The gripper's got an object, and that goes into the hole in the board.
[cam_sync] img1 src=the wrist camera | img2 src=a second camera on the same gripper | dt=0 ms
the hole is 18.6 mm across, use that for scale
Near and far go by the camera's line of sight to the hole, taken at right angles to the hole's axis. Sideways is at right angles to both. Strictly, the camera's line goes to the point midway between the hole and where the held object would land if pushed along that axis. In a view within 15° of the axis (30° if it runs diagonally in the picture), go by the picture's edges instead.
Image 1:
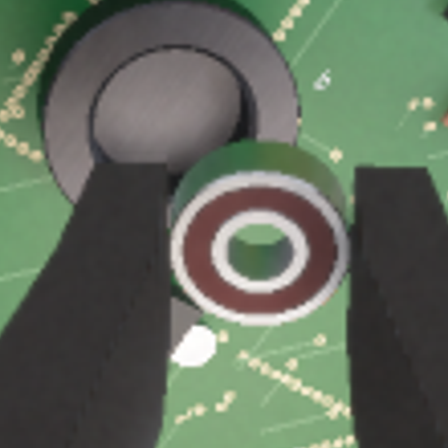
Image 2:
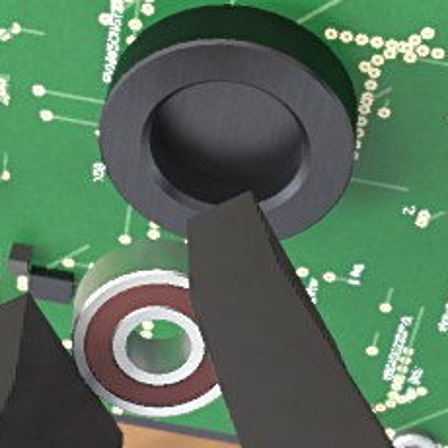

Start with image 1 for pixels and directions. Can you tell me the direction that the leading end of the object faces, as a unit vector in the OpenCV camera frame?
[-0.01, -0.52, 0.85]
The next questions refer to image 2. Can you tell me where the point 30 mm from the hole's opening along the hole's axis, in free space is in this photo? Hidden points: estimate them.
[195, 323]
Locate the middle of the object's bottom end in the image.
[158, 312]
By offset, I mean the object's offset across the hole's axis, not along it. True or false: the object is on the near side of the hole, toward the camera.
False
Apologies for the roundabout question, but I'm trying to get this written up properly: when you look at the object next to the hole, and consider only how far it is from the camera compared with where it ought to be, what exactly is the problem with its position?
It's too far from the camera
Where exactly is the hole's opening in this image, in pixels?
[225, 151]
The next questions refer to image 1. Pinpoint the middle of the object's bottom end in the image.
[260, 216]
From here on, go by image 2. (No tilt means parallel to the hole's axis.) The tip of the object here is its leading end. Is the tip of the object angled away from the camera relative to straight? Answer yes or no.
yes
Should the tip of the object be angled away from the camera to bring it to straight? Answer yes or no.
no
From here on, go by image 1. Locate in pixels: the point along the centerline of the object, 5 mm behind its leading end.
[259, 242]
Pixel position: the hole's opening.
[173, 127]
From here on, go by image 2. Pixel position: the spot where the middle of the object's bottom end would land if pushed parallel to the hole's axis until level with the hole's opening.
[188, 164]
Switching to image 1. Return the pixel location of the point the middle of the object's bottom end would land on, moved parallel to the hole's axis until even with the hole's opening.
[216, 123]
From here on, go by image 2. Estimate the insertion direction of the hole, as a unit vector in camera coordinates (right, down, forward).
[0.13, -0.67, 0.73]
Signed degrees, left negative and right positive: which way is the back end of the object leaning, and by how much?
+6°
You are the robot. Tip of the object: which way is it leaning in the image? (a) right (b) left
b
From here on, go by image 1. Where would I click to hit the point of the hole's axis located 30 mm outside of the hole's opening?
[218, 238]
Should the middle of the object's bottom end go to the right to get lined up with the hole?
no
